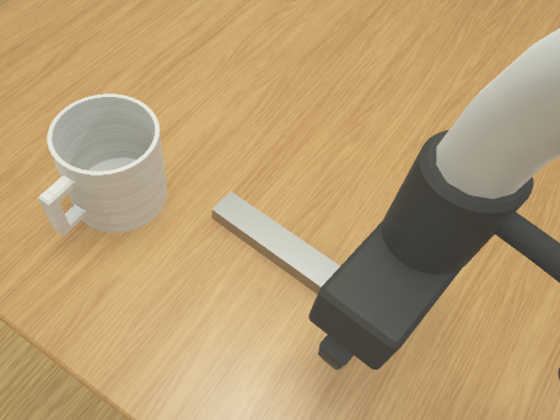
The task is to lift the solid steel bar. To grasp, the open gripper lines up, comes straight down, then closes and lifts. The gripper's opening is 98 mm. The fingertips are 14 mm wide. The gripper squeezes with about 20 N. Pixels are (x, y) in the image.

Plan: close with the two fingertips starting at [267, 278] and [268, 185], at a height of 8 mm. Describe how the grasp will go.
It swings in the fingers, since they grip too far from its center of mass.
